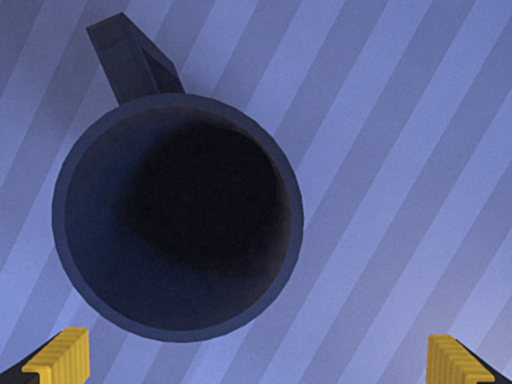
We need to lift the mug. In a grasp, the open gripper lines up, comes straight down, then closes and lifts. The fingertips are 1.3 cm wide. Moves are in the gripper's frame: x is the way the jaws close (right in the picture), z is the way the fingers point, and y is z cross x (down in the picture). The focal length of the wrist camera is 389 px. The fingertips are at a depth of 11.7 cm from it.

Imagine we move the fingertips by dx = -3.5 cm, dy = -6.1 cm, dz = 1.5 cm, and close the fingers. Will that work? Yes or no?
Yes

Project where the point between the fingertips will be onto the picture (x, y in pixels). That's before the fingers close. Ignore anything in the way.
(153, 150)

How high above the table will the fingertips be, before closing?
7.8 cm
